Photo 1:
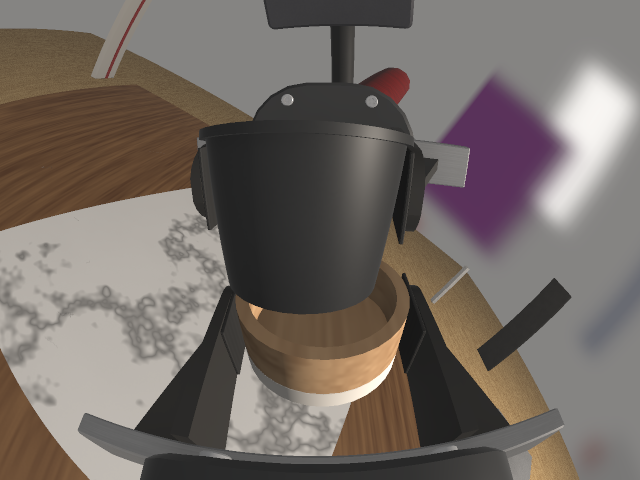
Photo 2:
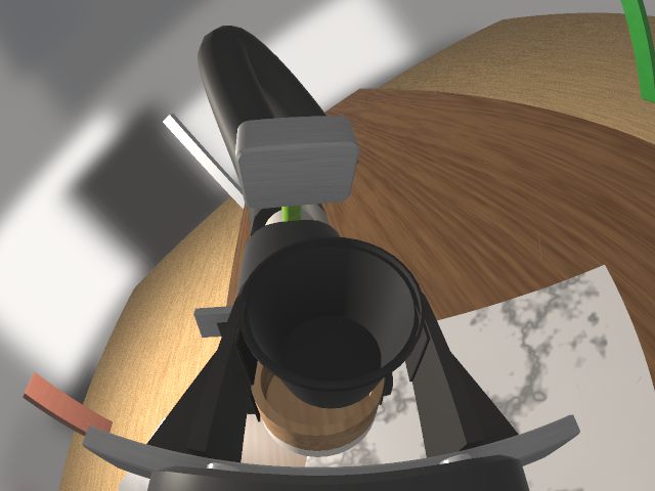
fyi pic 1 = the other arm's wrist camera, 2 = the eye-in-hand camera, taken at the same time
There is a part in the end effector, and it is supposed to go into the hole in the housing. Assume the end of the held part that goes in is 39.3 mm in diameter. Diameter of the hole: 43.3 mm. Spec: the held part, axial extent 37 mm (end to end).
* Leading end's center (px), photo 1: [301, 275]
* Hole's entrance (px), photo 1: [322, 289]
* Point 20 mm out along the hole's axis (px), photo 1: [324, 227]
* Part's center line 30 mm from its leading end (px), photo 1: [305, 162]
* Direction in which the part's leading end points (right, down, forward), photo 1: [-0.04, 0.95, 0.31]
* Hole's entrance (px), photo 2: [316, 375]
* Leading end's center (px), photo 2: [331, 358]
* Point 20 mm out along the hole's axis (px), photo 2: [315, 341]
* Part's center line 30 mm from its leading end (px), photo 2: [331, 313]
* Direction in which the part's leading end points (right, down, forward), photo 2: [0.02, 0.73, 0.68]
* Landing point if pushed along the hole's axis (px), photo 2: [331, 368]
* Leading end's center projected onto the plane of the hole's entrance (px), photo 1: [302, 294]
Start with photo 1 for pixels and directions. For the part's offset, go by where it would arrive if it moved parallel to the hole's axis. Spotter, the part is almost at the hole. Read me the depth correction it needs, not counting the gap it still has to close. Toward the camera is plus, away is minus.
-2.2 mm
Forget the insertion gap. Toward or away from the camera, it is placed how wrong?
Too much toward the camera
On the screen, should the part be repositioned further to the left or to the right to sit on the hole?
It should be repositioned further to the right.
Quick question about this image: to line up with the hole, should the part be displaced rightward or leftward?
It should be displaced rightward.
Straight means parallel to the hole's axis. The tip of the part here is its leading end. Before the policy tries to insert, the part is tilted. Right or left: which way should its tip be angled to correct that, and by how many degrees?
Right, 3 degrees
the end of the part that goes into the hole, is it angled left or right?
left
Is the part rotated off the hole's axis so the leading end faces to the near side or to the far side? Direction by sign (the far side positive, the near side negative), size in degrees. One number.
-12
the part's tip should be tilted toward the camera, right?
no
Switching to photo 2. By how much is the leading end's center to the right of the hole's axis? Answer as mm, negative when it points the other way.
5.4
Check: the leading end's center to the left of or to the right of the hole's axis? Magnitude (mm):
Right, 5.4 mm
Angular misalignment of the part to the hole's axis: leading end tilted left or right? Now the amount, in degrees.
Right, 1 deg
